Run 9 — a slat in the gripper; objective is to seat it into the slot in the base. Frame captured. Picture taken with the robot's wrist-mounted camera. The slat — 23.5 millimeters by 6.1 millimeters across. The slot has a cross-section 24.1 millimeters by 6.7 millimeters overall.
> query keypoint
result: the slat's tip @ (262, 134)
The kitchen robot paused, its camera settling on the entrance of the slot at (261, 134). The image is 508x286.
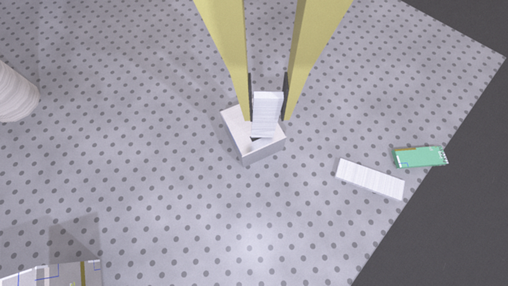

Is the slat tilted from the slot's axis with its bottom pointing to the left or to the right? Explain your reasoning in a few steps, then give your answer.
Bottom at (262, 134)
50 mm back along its center line: (266, 110)
If it were straight, that would be at (264, 111)
The difference has a component of 2.1 px to the right
At about 1.15 px/mm, that's 2.1 / 1.15 = 1.8 mm
Its back end leans asin(1.8 / 50) = 2° that way, so its bottom points to the left
So: Left
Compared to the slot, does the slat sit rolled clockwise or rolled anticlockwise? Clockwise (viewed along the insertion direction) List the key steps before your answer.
Across its bottom, its midline runs from (251, 134) to (273, 134)
Matched to the slot, that would run from (252, 139) to (271, 130)
So it's rolled about 25° clockwise
So: Clockwise
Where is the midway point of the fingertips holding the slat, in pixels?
(266, 113)
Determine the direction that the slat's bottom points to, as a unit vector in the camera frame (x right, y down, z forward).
[-0.04, 0.39, 0.92]
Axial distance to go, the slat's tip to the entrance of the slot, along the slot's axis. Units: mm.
Unclear from this far: probably 0 to 17 mm. A closer look would help.
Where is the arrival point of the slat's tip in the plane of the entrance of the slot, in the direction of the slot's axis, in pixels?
(262, 135)
